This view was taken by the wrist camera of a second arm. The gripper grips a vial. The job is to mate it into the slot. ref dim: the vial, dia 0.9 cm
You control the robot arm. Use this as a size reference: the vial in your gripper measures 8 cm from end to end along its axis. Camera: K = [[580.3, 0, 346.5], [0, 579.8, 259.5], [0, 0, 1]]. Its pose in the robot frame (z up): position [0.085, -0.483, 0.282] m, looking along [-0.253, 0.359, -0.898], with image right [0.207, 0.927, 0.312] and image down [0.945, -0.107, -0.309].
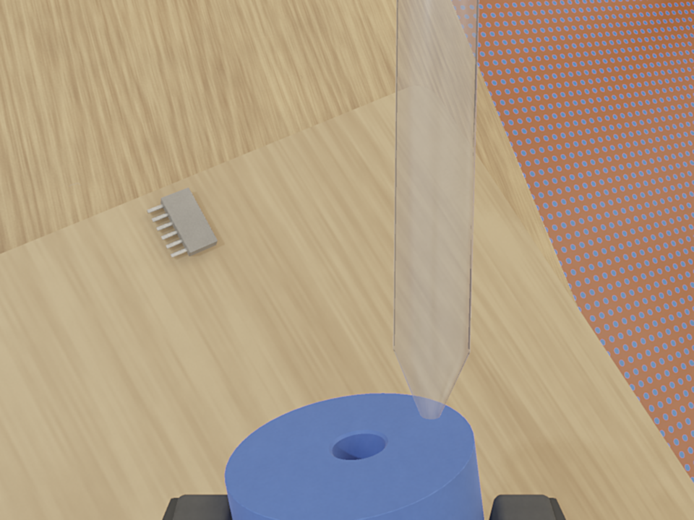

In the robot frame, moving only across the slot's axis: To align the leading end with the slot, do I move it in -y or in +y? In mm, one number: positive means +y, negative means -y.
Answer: 2
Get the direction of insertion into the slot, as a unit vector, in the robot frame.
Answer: [0.91, 0.10, -0.41]
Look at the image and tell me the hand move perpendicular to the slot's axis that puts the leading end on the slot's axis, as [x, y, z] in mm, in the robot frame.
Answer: [-13.8, 1.7, -30.5]
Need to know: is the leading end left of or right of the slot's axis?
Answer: right
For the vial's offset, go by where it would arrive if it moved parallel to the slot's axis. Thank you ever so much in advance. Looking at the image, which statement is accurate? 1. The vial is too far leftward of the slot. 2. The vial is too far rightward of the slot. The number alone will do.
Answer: 2
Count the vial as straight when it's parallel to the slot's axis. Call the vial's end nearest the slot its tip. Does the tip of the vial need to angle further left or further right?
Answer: Further right
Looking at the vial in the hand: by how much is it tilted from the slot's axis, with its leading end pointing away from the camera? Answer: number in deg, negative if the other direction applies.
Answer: -3
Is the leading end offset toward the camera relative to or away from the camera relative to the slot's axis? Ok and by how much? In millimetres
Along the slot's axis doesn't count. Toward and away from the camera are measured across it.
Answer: toward, 32 mm
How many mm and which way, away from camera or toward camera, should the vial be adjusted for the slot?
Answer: 32 mm away from the camera.
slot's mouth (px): (358, 444)
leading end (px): (430, 415)
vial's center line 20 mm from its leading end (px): (432, 249)
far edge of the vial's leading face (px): (428, 412)
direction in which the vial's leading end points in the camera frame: [0.00, 0.99, 0.12]
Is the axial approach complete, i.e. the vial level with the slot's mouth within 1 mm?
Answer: no
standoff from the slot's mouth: 19 mm
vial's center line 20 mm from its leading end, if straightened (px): (407, 253)
